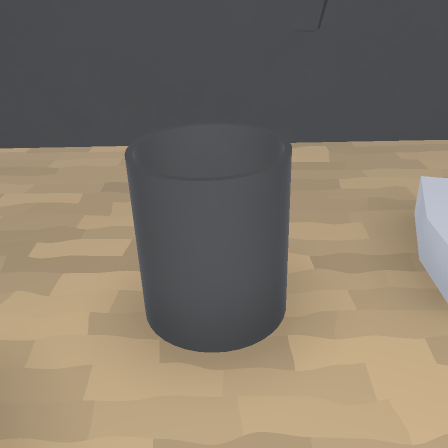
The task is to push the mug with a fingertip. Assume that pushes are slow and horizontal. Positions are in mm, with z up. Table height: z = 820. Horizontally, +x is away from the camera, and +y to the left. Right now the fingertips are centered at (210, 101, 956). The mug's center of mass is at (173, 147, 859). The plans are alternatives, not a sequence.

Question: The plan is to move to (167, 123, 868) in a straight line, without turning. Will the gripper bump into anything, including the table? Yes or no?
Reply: Yes

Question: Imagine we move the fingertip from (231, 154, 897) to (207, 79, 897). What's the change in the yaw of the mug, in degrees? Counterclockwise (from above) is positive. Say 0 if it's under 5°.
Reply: -28
